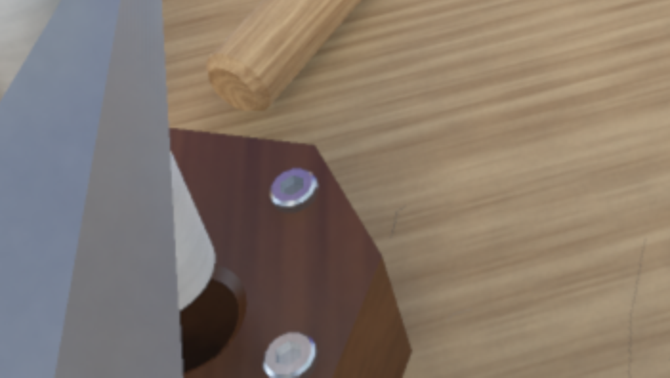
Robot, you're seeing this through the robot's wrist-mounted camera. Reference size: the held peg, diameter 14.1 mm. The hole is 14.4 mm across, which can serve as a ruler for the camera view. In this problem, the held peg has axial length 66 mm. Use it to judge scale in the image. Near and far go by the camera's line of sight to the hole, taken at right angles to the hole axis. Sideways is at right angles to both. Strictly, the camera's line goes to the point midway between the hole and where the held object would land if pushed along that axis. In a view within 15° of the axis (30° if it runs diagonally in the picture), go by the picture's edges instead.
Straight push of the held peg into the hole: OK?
Yes. It's lined up and straight, so guide it straight in.
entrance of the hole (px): (181, 318)
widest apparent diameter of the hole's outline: 120 px
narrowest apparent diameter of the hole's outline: 85 px
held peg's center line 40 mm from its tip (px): (54, 59)
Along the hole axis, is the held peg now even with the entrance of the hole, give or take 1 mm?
no
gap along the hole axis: 7.9 mm
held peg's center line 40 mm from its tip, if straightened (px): (55, 60)
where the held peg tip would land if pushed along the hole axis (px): (181, 318)
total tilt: 0°
